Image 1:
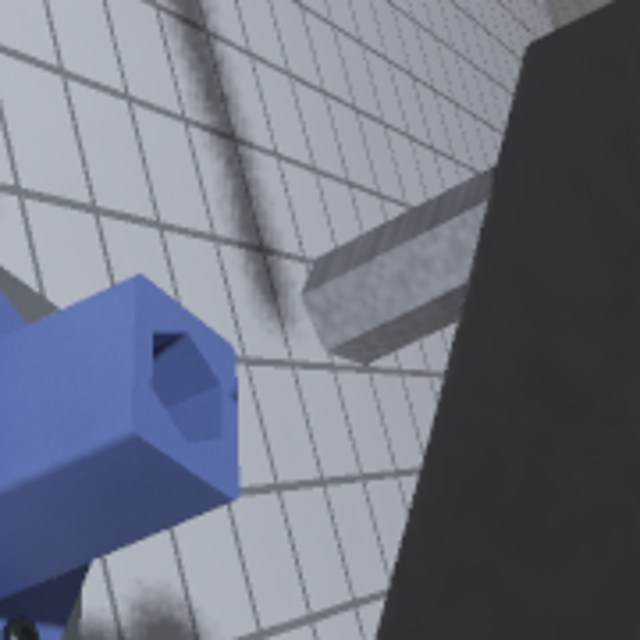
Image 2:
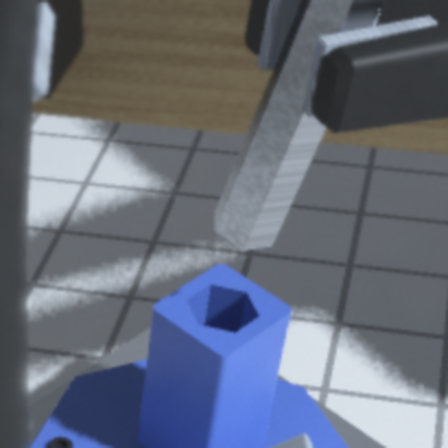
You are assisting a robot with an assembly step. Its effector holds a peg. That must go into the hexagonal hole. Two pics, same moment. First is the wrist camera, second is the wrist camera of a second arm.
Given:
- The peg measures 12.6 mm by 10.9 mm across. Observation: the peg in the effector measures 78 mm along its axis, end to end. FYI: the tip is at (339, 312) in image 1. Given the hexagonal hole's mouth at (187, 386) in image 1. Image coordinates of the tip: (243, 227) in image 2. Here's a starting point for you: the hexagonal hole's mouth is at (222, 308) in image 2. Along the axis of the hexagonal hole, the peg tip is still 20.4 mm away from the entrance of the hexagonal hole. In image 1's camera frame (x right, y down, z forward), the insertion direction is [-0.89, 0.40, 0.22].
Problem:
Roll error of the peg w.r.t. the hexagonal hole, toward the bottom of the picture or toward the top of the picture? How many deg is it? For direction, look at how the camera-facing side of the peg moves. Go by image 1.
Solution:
Up, 20°

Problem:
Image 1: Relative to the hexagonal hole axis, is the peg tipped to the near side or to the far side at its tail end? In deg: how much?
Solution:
Near side, 11°

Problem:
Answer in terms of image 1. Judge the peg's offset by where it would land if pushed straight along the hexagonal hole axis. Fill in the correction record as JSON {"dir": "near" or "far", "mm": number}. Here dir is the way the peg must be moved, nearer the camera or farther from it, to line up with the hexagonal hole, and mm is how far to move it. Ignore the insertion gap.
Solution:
{"dir": "far", "mm": 1.3}
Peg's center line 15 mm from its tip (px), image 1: (449, 257)
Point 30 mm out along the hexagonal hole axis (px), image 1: (424, 282)
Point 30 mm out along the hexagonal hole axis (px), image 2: (243, 183)
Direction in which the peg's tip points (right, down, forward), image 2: [-0.25, 0.72, 0.65]
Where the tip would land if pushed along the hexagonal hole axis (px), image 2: (229, 311)
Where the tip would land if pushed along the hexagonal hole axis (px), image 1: (179, 383)
